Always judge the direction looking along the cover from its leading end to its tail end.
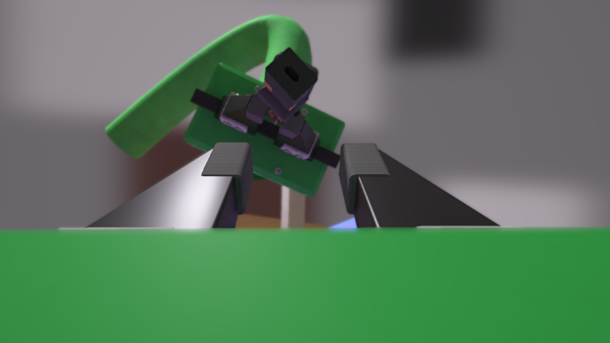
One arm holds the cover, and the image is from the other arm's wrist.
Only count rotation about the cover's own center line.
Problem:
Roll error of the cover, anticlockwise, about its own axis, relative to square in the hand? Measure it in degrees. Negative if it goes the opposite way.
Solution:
-22
